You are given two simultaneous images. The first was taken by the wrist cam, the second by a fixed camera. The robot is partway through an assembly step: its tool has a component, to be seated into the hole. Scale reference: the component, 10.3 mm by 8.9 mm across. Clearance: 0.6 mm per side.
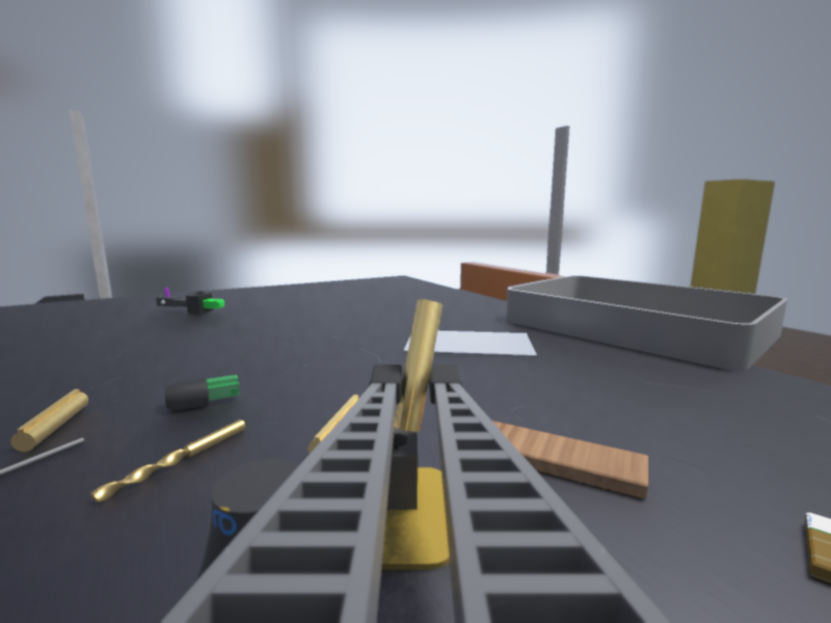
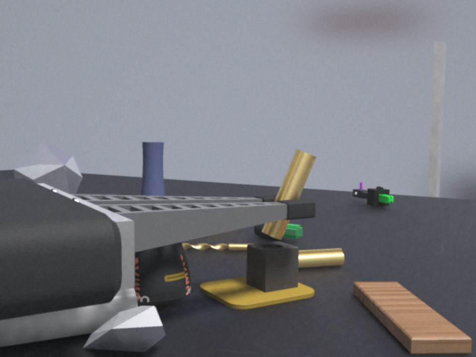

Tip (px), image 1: (407, 428)
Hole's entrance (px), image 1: (393, 439)
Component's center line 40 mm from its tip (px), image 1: (428, 311)
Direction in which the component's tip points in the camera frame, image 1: [-0.18, 0.98, -0.10]
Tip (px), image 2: (273, 235)
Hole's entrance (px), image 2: (272, 245)
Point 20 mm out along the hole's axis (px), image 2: (273, 205)
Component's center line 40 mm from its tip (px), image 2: (305, 159)
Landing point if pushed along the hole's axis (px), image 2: (272, 248)
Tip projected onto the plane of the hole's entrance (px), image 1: (407, 444)
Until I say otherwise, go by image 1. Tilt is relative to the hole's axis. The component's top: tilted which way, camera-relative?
Away from the camera.
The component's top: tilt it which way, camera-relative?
Toward the camera.
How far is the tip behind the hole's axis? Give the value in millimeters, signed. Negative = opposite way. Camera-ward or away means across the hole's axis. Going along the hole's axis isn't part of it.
-3.6
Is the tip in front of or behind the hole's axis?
In front
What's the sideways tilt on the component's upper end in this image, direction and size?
Right, 11°
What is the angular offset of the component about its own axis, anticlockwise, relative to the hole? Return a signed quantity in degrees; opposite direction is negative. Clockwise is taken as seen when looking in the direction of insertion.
-17
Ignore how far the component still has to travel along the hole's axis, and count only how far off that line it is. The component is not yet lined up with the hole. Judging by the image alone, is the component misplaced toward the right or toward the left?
Toward the right
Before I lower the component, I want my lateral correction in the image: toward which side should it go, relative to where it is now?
The left.
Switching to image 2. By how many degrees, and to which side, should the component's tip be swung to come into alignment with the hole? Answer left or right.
21 degrees, right
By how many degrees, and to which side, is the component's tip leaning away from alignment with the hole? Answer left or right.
21 degrees, left
